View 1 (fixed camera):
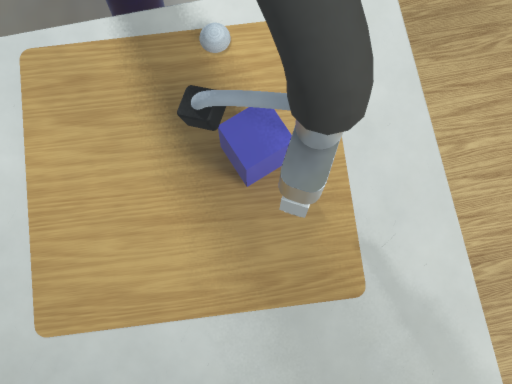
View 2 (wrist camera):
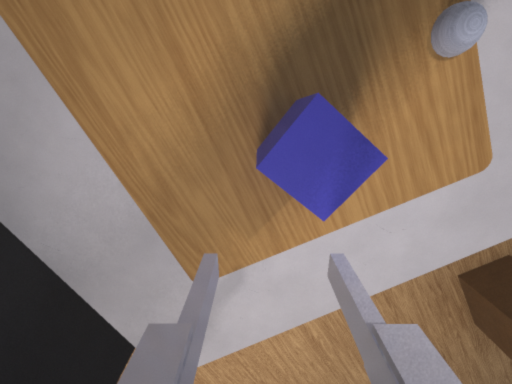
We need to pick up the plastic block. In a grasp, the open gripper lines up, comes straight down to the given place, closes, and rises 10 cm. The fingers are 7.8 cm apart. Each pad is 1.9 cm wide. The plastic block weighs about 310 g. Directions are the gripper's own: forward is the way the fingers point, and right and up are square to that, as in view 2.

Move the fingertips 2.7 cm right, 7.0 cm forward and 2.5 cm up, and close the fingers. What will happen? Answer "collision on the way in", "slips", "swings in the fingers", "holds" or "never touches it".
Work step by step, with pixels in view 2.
Open fingertips: (256, 196) and (337, 196)
Their height above the table: 3.4 cm
Way in: clear.
The fingers overlap it by 5.1 cm from their tips.
They meet a corner or a slope.
That's too steep for friction to hold.
Answer: slips
